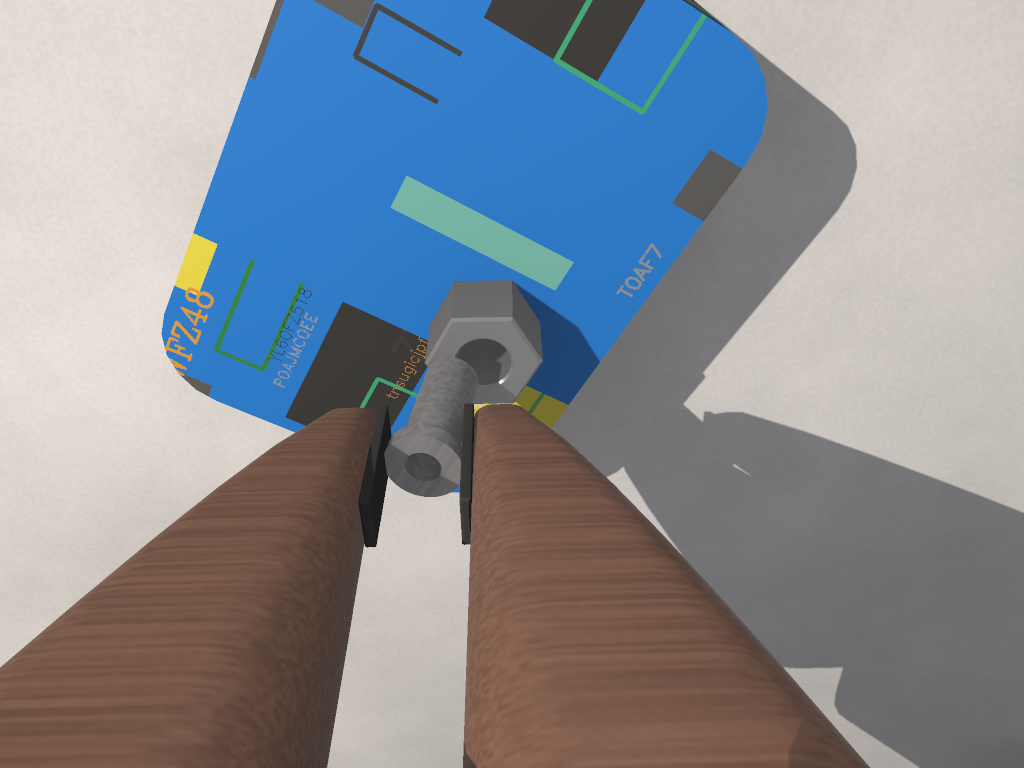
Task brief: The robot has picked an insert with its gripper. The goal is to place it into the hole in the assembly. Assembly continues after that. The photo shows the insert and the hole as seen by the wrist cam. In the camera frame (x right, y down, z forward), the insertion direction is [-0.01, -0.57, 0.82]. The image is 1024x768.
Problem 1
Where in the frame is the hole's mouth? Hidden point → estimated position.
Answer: (483, 363)
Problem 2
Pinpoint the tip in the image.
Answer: (452, 379)
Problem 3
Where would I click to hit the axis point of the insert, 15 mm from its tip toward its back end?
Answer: (428, 450)
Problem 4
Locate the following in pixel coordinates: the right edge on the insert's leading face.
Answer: (478, 382)
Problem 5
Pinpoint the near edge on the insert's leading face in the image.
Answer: (453, 357)
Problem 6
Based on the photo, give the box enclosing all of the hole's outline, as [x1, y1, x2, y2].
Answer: [456, 340, 510, 386]
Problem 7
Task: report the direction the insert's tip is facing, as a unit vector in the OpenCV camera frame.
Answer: [0.13, -0.58, 0.80]
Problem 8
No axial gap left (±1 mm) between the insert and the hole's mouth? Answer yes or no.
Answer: Yes
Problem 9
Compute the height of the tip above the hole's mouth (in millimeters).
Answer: 1 mm
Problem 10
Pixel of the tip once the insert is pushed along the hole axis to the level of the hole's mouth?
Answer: (452, 376)
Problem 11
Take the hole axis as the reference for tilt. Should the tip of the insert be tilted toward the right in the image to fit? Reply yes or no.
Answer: no
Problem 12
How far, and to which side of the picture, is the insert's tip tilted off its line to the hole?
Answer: 8° to the right
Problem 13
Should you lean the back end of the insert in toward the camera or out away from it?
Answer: toward
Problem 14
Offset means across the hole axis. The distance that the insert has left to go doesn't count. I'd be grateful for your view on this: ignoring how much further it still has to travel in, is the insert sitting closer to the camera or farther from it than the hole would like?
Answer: farther
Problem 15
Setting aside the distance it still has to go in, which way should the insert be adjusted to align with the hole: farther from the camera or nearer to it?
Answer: Nearer
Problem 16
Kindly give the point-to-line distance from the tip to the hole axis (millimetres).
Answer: 5 mm
